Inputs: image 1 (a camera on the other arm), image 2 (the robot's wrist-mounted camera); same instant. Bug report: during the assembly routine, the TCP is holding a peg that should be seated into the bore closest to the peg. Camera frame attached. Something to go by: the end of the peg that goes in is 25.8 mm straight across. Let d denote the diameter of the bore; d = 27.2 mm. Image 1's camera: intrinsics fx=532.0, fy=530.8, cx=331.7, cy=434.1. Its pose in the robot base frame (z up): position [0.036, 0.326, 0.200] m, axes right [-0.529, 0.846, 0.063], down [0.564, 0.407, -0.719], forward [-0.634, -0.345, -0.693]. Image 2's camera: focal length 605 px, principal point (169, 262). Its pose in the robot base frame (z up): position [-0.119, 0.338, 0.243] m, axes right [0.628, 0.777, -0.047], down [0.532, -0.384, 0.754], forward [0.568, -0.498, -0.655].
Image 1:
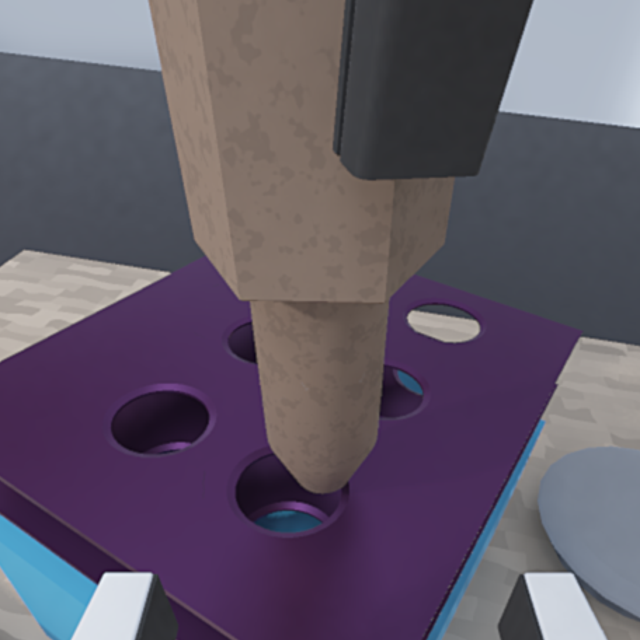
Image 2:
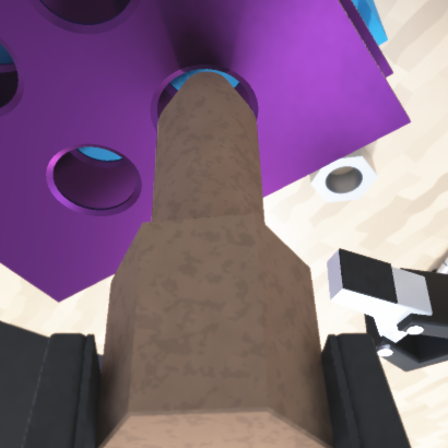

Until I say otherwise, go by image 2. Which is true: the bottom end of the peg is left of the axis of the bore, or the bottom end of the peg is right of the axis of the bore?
right

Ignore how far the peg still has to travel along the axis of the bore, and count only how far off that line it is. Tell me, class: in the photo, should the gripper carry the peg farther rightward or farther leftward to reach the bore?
It should carry it farther leftward.

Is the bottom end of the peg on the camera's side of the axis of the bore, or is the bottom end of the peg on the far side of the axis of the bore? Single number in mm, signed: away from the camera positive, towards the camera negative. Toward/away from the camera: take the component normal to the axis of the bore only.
-9.0

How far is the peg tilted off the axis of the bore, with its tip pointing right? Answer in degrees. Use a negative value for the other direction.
-1
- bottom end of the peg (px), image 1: (323, 472)
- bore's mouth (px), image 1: (288, 486)
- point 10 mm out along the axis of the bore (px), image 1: (288, 459)
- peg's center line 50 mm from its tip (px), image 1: (319, 301)
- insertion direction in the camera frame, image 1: [-0.06, 0.72, 0.69]
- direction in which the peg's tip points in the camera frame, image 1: [0.00, 0.69, 0.72]
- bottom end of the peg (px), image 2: (206, 92)
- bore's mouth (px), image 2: (203, 113)
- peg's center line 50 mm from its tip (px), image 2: (207, 232)
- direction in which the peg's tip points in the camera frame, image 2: [0.03, -0.80, 0.60]
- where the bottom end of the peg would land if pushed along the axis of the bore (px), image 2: (206, 85)
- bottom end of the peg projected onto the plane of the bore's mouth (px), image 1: (322, 480)

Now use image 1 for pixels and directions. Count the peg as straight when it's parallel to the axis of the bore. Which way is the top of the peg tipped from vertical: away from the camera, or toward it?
toward
